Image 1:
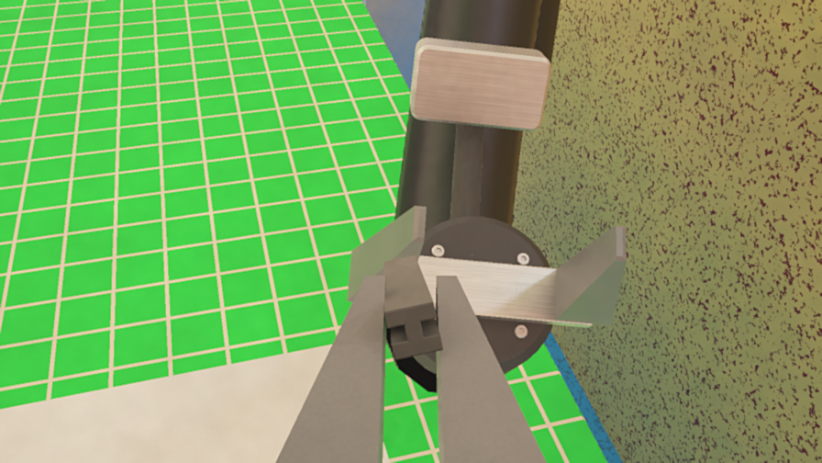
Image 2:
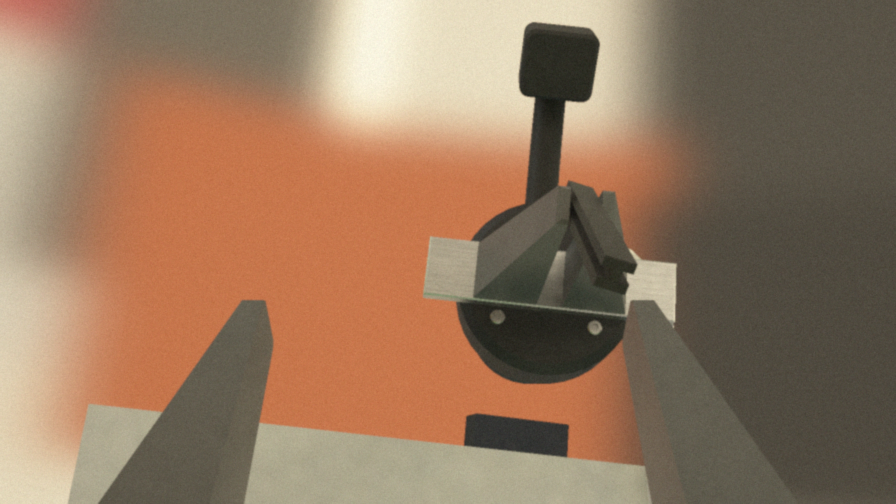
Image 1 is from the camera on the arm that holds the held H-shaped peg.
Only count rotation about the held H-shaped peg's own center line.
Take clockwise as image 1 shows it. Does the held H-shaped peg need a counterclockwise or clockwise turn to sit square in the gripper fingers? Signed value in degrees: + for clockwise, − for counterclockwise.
+12

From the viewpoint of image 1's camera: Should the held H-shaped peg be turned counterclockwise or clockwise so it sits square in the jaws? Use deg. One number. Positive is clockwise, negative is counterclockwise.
+12

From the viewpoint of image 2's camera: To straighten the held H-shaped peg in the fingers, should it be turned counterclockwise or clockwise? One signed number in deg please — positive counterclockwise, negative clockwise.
+12

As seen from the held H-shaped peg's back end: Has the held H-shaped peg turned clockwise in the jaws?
no
